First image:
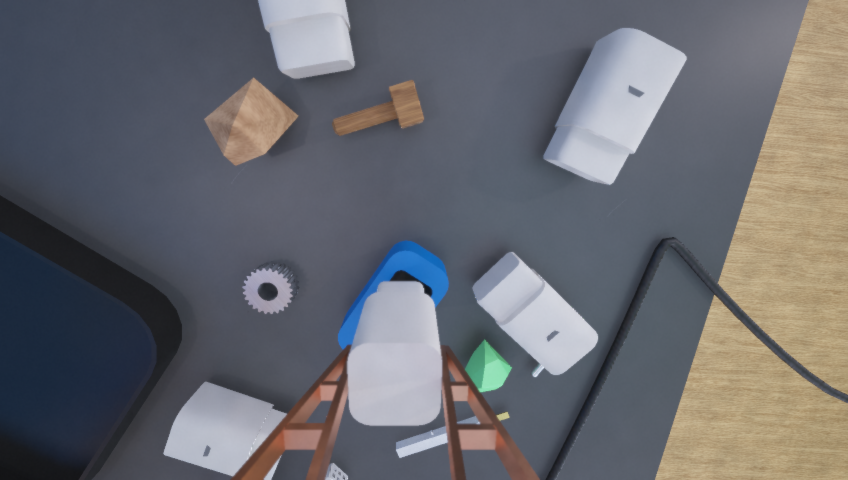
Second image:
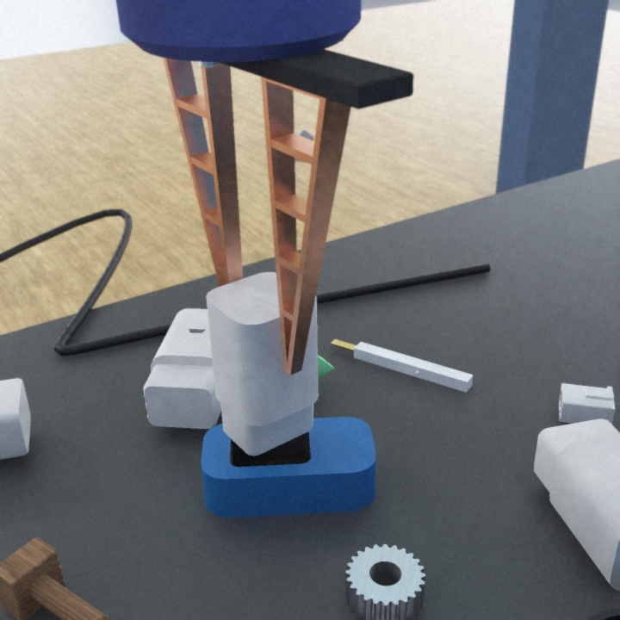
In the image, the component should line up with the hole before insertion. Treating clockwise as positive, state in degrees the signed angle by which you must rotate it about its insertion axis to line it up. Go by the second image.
+33°
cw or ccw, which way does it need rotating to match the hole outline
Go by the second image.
cw
